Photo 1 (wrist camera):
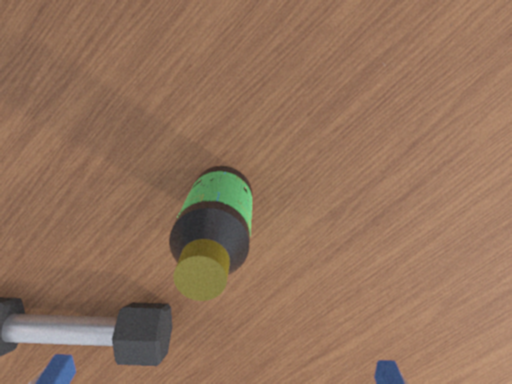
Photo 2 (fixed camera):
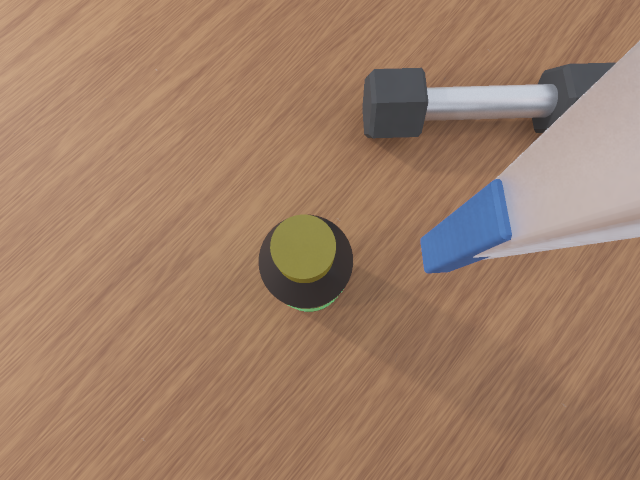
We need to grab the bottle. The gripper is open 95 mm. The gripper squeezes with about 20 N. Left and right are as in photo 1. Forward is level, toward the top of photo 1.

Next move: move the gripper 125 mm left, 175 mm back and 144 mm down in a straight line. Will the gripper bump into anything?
No.
